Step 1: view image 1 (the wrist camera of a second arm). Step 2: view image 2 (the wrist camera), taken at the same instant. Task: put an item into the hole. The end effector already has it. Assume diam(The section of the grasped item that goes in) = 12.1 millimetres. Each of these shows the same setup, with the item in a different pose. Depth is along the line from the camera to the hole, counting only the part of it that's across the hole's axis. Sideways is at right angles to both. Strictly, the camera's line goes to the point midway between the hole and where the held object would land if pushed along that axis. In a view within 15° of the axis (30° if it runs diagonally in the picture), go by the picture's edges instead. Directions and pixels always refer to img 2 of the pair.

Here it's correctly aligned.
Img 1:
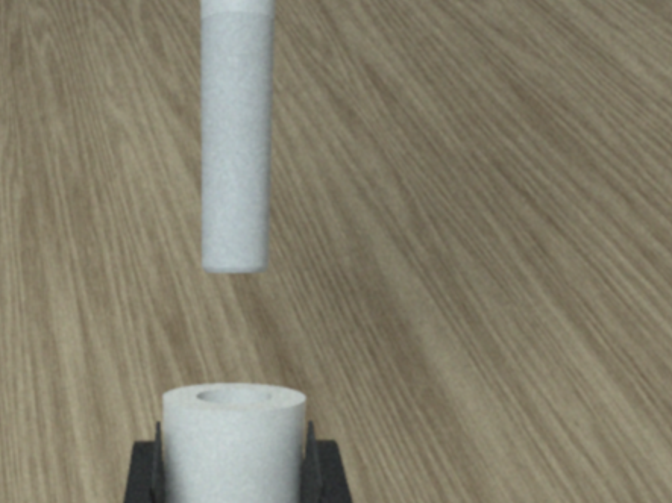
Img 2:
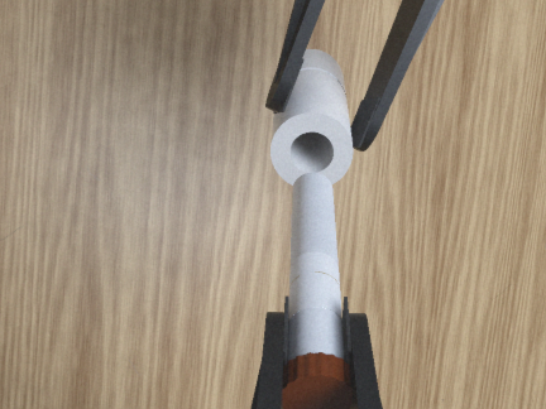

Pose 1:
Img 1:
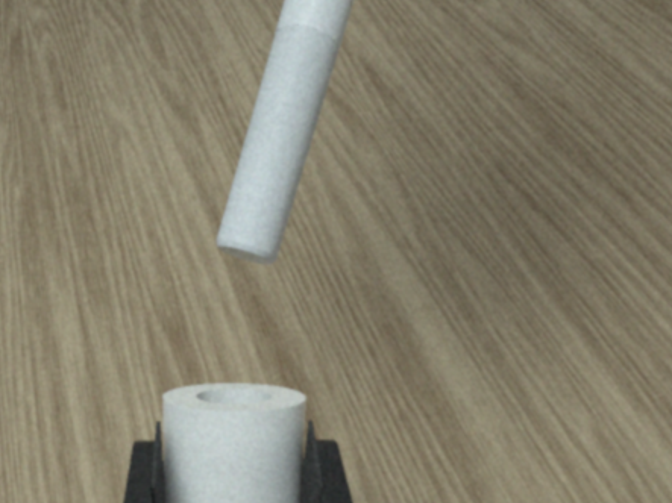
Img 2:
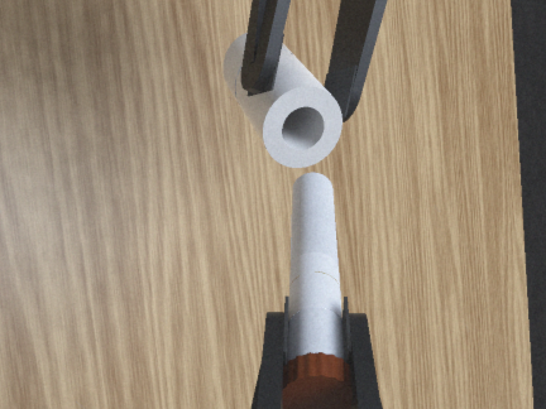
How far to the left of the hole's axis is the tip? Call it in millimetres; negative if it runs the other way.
8.4

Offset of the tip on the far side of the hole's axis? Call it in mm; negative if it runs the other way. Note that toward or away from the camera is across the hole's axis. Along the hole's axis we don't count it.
2.8

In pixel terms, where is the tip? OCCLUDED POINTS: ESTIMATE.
(312, 189)

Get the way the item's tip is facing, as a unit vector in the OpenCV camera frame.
[-0.01, -0.69, 0.72]

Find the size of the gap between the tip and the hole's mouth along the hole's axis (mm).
25.8 mm

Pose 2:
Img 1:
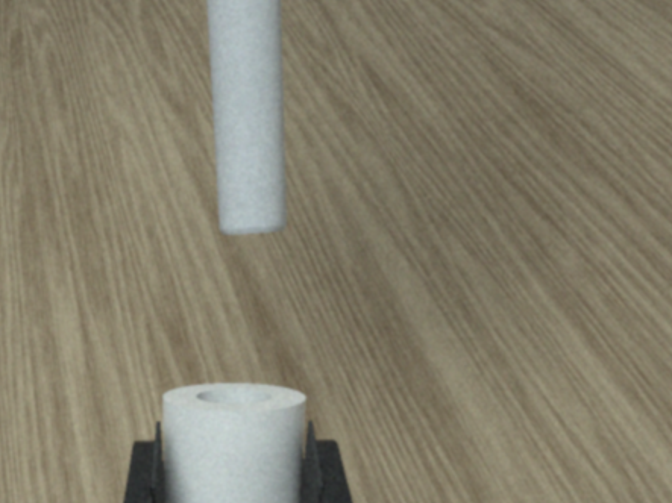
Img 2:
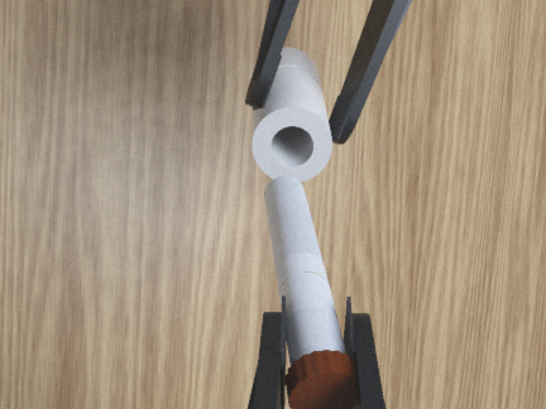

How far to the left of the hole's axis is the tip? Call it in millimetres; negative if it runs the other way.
3.7

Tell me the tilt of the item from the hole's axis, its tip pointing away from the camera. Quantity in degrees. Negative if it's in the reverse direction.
0

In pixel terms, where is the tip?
(284, 192)

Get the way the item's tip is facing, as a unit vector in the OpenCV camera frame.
[-0.14, -0.68, 0.72]

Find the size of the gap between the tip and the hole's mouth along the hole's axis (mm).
29.7 mm

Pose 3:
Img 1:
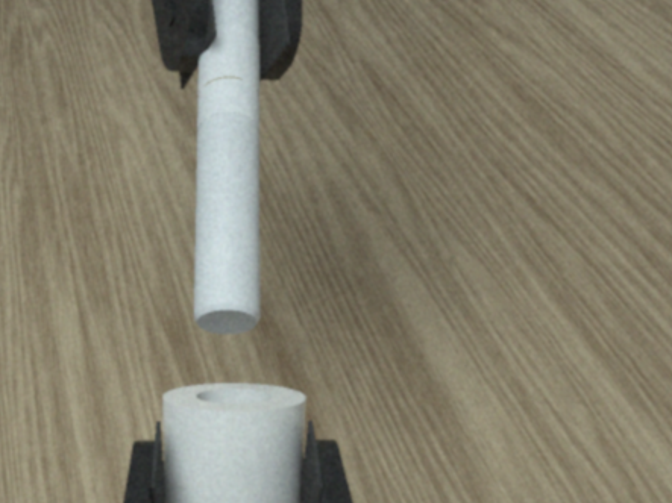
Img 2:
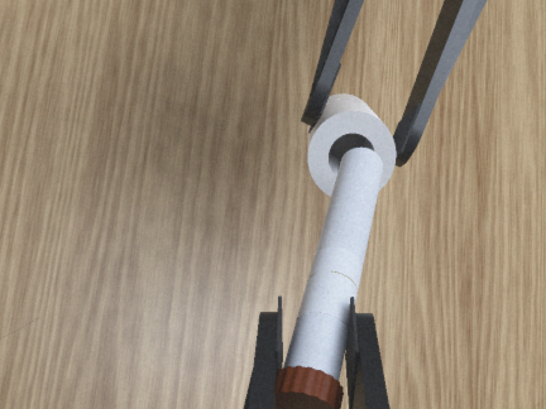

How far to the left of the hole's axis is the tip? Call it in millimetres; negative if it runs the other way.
-2.0

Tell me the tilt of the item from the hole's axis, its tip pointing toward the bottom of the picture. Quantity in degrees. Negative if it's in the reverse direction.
-26

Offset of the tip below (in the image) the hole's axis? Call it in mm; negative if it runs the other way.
-0.9

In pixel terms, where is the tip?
(362, 163)

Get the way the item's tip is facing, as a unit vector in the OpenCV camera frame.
[0.20, -0.79, 0.58]

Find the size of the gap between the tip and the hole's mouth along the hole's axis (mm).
14.0 mm

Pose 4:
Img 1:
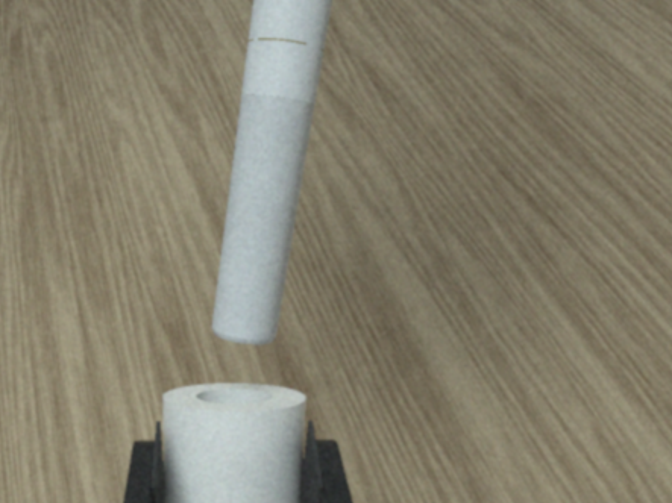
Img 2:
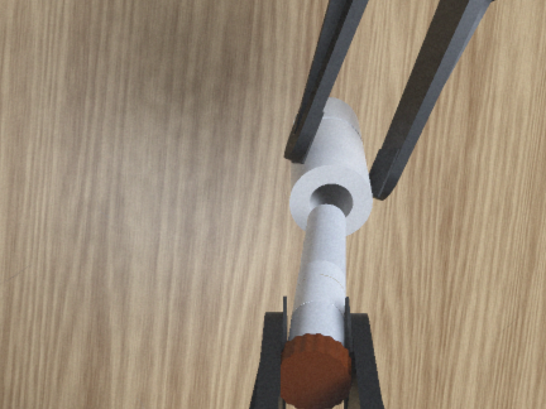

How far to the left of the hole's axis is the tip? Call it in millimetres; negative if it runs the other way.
1.8

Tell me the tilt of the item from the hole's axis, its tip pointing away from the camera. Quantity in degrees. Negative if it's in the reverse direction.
9

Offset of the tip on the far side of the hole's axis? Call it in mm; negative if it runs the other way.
-0.2

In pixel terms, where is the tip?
(326, 221)

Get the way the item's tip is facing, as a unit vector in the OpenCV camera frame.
[0.05, -0.54, 0.84]

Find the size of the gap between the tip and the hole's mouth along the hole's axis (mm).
11.2 mm

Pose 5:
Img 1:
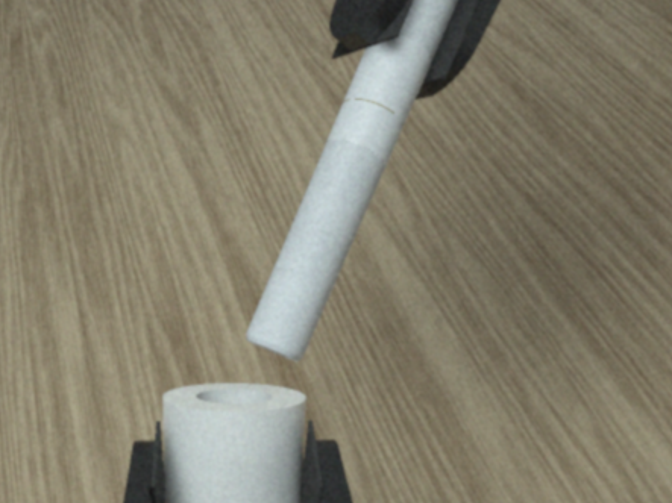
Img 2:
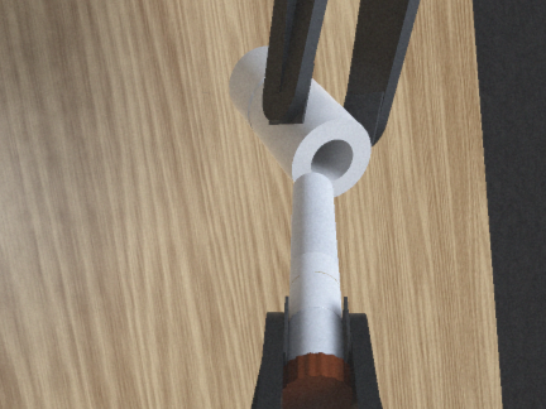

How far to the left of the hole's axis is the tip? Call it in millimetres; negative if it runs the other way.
9.9

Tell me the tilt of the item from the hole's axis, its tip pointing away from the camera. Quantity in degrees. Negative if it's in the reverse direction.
17

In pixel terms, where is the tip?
(312, 189)

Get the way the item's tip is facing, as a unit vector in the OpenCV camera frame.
[-0.01, -0.69, 0.72]

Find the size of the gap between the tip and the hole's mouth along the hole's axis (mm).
7.7 mm
